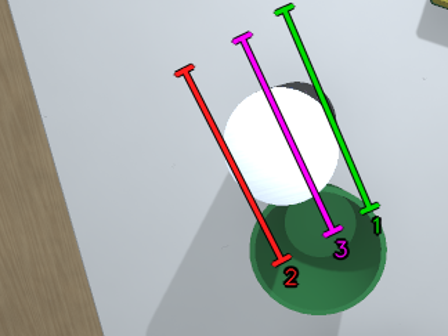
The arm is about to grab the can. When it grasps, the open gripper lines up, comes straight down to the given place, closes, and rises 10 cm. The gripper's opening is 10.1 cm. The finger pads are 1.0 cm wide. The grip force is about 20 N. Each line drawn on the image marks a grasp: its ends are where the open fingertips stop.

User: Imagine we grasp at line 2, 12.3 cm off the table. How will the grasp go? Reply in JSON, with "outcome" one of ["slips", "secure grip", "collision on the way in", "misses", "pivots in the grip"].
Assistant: {"outcome": "slips"}
